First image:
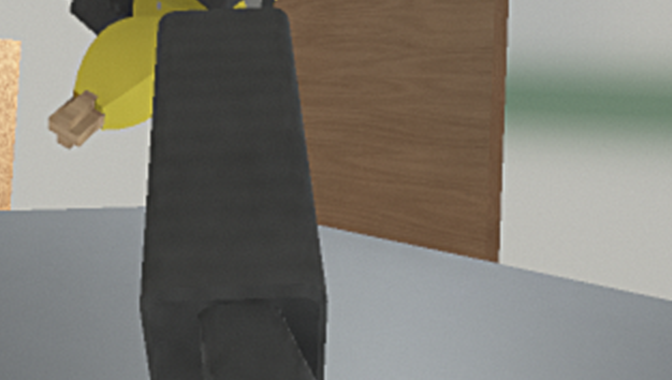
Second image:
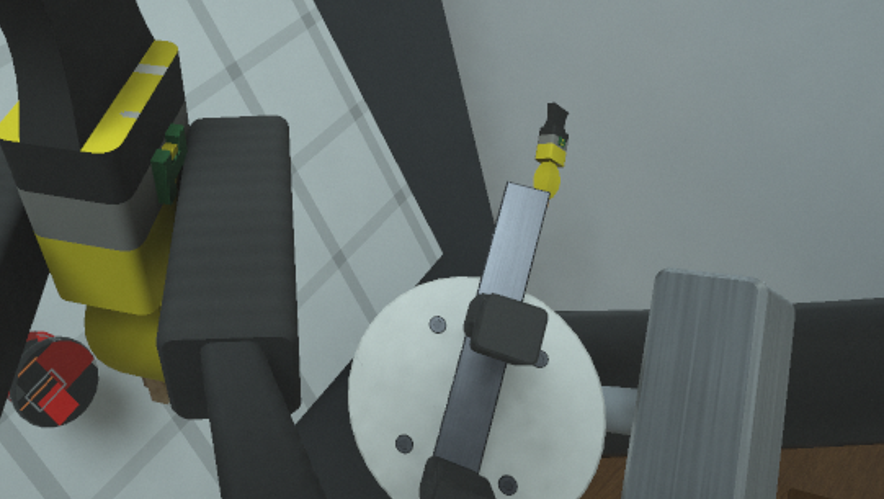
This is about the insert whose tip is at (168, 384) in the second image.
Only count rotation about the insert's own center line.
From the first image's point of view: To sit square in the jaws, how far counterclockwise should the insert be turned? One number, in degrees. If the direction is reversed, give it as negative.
-14
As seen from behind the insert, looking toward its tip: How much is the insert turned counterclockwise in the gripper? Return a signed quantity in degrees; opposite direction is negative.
-14
